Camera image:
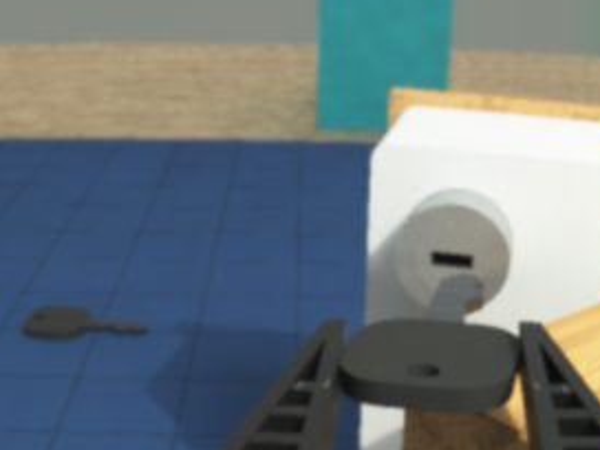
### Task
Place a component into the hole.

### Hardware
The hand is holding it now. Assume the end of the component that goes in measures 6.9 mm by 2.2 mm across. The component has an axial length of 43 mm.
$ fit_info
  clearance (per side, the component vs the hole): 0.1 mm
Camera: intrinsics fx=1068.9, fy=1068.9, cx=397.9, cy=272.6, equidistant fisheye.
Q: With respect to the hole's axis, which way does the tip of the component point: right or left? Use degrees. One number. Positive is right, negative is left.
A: 3
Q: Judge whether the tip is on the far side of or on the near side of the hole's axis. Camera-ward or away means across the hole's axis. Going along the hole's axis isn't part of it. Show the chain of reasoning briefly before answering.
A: Tip at x=467, y=280, hole at x=452, y=260
Gap along the axis ≈ 21.7 mm
Pushed straight in, it lands at x=480, y=235
Its miss has a component of 31.8 px to the near side
Scale that way ≈ 5.48 px/mm
Offset = 31.8 / 5.48 = 5.8 mm
=> near side
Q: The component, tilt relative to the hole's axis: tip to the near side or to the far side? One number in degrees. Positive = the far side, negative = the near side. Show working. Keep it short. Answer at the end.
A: Tip at x=467, y=280
30 mm back along its center line: x=435, y=355
If it were straight, that would be at x=443, y=365
The difference has a component of 6.9 px to the near side
At about 7.13 px/mm, that's 6.9 / 7.13 = 1.0 mm
Its tail end leans asin(1.0 / 30) = 2° that way, so its tip points to the far side
=> 2
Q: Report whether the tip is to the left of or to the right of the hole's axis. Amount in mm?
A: 3.4 mm right
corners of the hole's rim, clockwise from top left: x=431, y=251, x=473, y=255, x=472, y=268, x=430, y=264
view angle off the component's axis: 20°
